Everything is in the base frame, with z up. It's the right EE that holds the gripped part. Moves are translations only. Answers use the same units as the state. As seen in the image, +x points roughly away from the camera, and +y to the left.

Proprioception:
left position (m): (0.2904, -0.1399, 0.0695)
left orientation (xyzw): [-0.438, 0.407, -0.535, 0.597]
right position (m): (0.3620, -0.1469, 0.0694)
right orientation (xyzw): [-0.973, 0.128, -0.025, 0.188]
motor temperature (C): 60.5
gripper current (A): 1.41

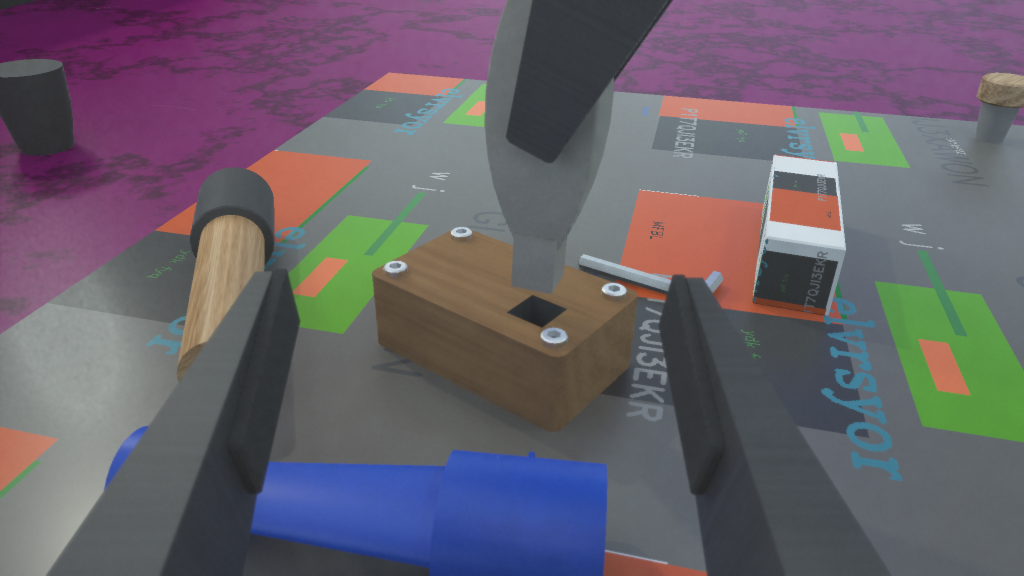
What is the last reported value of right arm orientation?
[-0.973, 0.128, -0.025, 0.188]

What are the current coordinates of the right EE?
(0.3620, -0.1469, 0.0694)

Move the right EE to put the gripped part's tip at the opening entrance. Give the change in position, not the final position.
(0.0001, -0.0001, -0.0088)
